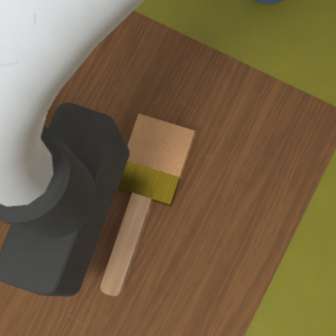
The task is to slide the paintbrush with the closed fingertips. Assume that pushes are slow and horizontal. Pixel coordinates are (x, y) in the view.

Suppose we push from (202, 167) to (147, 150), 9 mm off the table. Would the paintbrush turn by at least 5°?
Yes.
